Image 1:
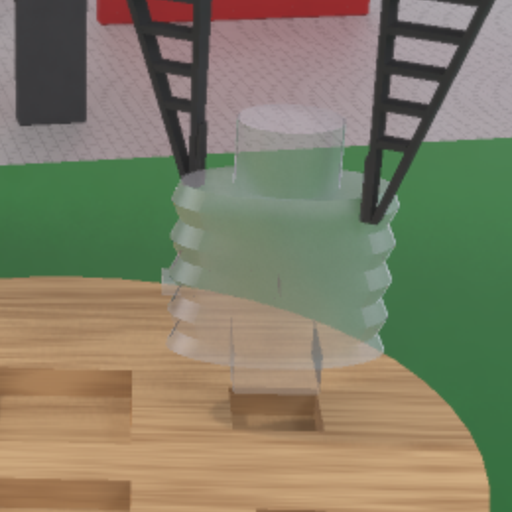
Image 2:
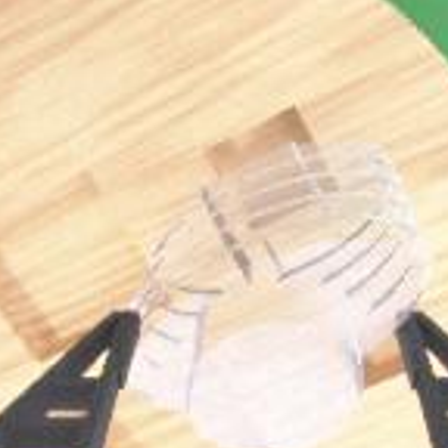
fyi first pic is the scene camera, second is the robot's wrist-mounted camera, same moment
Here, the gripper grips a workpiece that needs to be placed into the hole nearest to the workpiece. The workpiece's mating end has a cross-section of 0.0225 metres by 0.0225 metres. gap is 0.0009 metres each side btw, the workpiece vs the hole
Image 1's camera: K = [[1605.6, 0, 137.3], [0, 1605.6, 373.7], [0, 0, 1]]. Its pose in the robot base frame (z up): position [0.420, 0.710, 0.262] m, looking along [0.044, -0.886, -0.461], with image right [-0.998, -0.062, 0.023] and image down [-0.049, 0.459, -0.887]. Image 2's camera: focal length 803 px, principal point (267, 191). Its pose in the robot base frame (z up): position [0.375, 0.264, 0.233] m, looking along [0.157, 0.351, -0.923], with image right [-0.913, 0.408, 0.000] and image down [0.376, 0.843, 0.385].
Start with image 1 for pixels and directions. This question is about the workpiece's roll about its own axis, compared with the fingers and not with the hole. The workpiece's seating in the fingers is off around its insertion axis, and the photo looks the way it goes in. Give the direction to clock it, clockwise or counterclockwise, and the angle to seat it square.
clockwise, 27.5°
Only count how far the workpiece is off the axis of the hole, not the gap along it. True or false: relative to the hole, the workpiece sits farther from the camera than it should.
False
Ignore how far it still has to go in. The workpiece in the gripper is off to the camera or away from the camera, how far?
To the camera, 3 mm.
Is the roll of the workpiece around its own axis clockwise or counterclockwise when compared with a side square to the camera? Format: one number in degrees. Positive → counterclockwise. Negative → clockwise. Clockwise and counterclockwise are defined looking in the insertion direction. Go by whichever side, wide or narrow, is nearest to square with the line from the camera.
6.0
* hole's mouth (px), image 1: (275, 408)
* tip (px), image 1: (272, 375)
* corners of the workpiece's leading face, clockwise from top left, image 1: (230, 356), (309, 358), (316, 395), (234, 393)
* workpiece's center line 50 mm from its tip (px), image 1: (285, 198)
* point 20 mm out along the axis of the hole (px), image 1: (280, 342)
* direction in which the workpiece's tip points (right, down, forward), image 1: [-0.03, 0.89, 0.46]
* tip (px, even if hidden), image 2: (271, 201)
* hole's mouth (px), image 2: (272, 170)
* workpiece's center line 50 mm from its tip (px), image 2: (273, 317)
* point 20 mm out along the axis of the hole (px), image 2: (272, 203)
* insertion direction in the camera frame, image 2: [0.00, -0.38, 0.92]
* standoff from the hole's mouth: 11 mm
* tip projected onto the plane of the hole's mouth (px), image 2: (271, 182)
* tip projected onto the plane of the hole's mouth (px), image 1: (270, 413)
